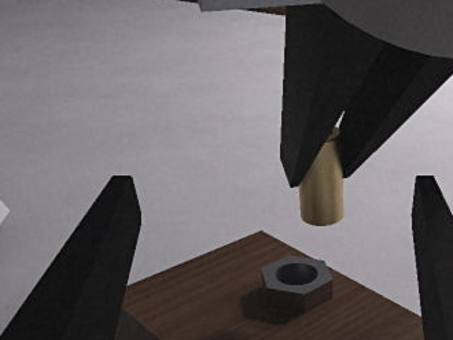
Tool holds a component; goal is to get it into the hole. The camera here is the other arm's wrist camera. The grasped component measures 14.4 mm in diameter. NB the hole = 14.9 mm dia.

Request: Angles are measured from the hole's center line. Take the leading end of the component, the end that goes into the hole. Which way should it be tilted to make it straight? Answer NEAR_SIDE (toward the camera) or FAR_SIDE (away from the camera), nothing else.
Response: NEAR_SIDE
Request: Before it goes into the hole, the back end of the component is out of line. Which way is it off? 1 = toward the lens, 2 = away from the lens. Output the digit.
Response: 1
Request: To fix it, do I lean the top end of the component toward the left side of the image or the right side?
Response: Right side
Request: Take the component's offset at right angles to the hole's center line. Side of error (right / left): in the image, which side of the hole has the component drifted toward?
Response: Right
